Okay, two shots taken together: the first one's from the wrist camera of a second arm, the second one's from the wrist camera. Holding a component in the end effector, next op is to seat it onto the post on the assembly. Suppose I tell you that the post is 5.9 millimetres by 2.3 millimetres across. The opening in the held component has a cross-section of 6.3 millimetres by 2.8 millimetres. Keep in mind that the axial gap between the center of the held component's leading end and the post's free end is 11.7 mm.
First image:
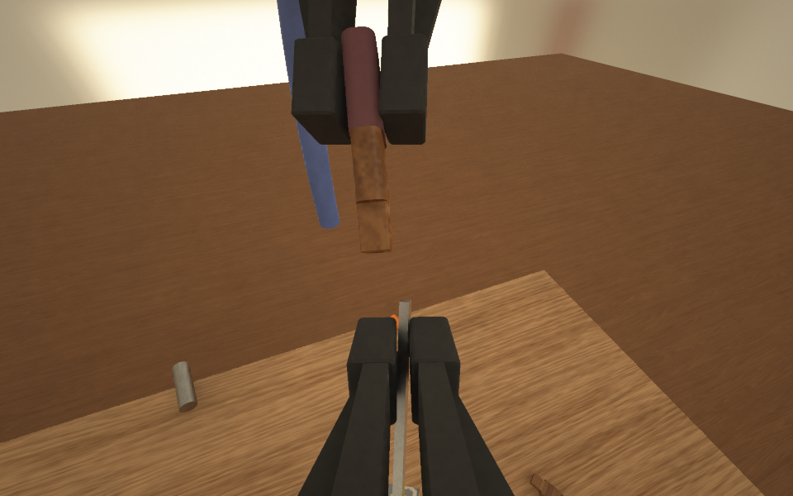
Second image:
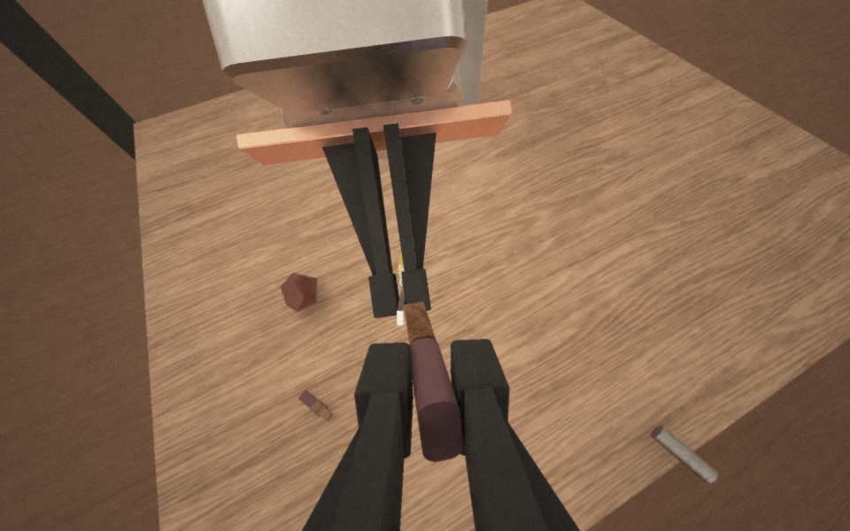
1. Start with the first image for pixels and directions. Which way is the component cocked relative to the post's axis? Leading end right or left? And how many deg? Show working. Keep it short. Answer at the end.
Leading end at [378, 252]
30 mm back along its center line: [367, 125]
If it were straight, that would be at [382, 124]
The difference has a component of 15.4 px left
At about 4.25 px/mm, that's 15.4 / 4.25 = 3.6 mm
Its back end leans asin(3.6 / 30) = 7° that way, so its leading end points right
Final answer: 7° right
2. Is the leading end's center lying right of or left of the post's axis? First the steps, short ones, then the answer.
Leading end at [378, 252], post at [405, 300]
Gap along the axis ≈ 11.7 mm
Pushed straight on, it lands at [376, 302]
Its miss has a component of 29.4 px left
Scale that way ≈ 4.14 px/mm
Offset = 29.4 / 4.14 = 7.1 mm
Final answer: left
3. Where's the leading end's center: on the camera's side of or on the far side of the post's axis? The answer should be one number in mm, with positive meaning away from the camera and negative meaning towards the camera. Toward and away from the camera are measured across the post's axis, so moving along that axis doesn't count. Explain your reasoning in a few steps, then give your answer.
The first image: leading end at [378, 252], post at [405, 300]
The second image: leading end at [415, 316], post at [400, 318]
Let g be the gap along the axis, d the offset away from the first image's camera, and s the offset to the right in the first image
s ≈ -7.1 mm
In the first image it looks 10.7 mm out along the axis: 0.99 g + 0.15 d + 0.01 s = 10.7
In the second image it looks -1.3 mm out along the axis: 0.45 g + 0.84 d + 0.29 s = -1.3
Solving: g = 11.7 mm, d = -5.4 mm
Final answer: -5.4
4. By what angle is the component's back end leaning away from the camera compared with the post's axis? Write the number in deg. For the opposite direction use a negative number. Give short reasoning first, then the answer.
If it were straight, the component would be seen about 91° from end-on
It's seen about 92° from end-on
Its back end leans 92 - 91 = 1° away from the camera, so its leading end points towards the camera
Final answer: 1
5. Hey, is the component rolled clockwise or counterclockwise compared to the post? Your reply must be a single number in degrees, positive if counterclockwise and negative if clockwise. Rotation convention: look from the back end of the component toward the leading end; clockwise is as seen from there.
7
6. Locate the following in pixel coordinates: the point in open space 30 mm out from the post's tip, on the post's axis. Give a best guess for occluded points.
[409, 181]
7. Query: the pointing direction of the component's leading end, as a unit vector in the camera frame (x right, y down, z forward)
[0.08, 1.00, -0.03]
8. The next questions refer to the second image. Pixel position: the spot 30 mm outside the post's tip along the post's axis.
[392, 366]
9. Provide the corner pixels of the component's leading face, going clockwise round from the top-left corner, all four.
[403, 304], [423, 301], [426, 328], [407, 331]
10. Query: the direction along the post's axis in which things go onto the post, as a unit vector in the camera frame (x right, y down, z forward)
[-0.02, -0.30, 0.95]
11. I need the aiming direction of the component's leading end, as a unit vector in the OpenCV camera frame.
[-0.14, -0.29, 0.95]
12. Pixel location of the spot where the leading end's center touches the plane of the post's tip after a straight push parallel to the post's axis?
[416, 302]
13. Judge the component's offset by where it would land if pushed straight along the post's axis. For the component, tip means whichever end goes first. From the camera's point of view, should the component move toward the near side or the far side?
Toward the far side.
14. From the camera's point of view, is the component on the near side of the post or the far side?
The near side.
